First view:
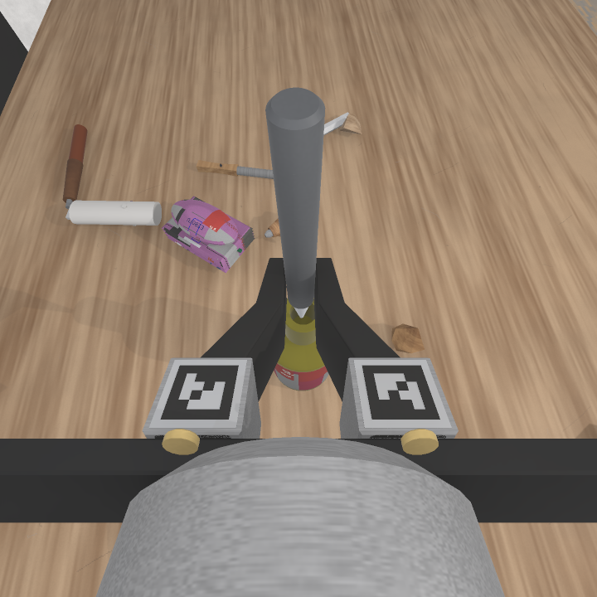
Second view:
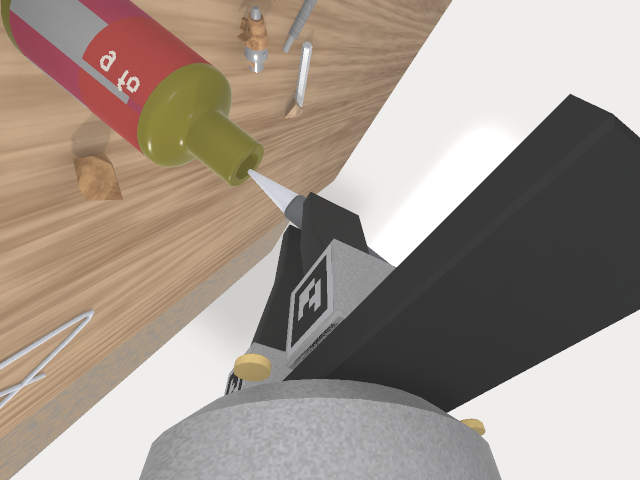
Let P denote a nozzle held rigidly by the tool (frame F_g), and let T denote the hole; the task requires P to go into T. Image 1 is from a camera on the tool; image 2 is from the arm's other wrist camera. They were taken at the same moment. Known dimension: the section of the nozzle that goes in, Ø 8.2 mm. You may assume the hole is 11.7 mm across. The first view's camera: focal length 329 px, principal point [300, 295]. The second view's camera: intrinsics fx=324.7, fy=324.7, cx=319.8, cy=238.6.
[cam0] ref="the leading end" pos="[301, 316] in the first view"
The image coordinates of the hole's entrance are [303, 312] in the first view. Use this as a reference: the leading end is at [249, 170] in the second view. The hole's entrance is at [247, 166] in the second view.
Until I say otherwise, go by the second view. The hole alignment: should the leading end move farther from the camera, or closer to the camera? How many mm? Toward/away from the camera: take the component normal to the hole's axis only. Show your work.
The second view: leading end at [249, 170], hole at [247, 166]
The first view: leading end at [301, 316], hole at [303, 312]
Let g be the gap along the axis, d the offset away from the second view's camera, and s the offset downward in the second view
s ≈ 0.8 mm
In the second view it looks 1.3 mm out along the axis: 0.93 g + 0.36 d = 1.3
In the first view it looks -1.7 mm out along the axis: 0.37 g + 0.8 d - 0.47 s = -1.7
Solving: g = 2.5 mm, d = -2.8 mm
Final answer: Farther, 2.8 mm
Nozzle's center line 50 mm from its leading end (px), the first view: [299, 254]
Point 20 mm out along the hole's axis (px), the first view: [303, 292]
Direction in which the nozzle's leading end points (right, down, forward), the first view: [0.01, 0.41, 0.91]
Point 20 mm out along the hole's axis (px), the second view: [290, 201]
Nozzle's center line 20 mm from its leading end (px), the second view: [293, 205]
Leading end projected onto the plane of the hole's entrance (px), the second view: [243, 166]
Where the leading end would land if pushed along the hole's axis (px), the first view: [301, 318]

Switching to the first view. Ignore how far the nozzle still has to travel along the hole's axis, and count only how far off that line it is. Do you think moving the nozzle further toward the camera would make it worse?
Yes

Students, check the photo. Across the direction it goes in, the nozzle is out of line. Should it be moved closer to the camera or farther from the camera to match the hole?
Farther
